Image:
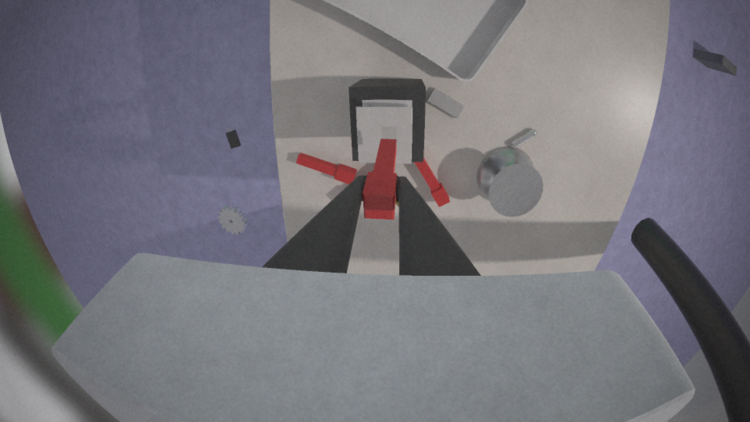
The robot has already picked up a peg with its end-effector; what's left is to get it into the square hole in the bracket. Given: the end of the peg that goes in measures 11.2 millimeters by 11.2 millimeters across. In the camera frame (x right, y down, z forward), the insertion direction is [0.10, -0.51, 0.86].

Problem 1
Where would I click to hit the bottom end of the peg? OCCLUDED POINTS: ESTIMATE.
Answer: (388, 145)
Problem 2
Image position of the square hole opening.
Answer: (389, 134)
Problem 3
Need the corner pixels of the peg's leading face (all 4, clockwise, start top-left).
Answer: (381, 139), (395, 139), (395, 151), (381, 151)
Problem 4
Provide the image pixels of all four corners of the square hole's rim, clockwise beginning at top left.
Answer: (381, 126), (396, 126), (396, 141), (381, 141)
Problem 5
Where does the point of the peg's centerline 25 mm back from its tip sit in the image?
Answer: (386, 161)
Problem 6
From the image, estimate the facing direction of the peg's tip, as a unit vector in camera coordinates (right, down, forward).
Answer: [0.11, -0.60, 0.79]
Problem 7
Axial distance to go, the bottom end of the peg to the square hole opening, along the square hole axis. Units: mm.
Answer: Hard to tell from this far: roughly 4 to 28 mm. A closer look would settle it.
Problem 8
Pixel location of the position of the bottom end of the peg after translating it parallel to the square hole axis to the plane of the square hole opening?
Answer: (390, 138)
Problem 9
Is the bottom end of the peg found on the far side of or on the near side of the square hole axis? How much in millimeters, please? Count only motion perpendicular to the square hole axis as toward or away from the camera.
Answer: 3 mm to the far side
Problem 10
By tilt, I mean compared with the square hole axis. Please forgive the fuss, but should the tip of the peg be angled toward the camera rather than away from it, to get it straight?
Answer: No
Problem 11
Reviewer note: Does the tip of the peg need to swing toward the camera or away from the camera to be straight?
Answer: The tip needs to swing 6° away from the camera.
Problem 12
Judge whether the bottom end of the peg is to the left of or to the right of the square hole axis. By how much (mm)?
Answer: 2 mm right
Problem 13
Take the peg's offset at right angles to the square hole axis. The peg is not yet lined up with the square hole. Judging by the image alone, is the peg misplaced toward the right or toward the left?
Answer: Toward the right
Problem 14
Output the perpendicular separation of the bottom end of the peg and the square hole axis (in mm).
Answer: 3
